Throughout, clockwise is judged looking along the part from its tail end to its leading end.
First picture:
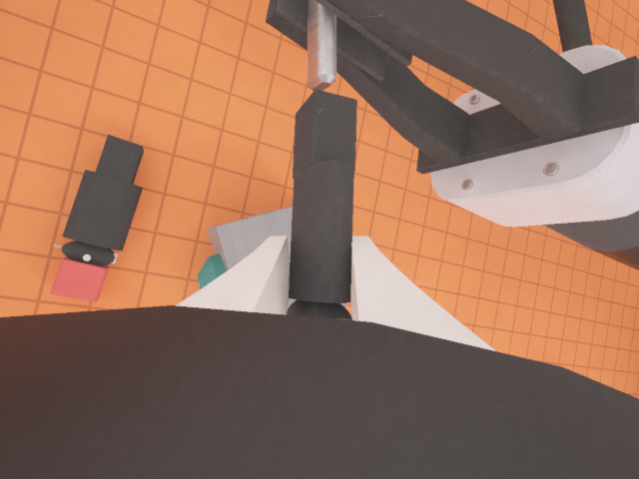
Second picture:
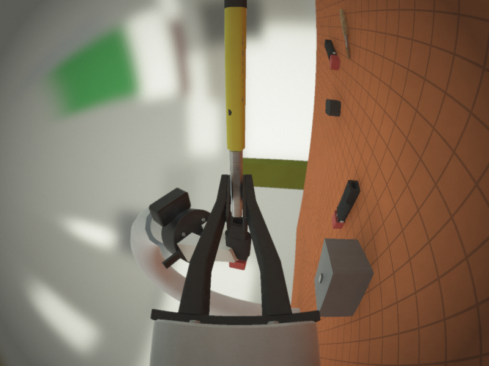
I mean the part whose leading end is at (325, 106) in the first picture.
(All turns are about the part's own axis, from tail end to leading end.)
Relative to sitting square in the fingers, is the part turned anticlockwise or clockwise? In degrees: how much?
clockwise, 26°
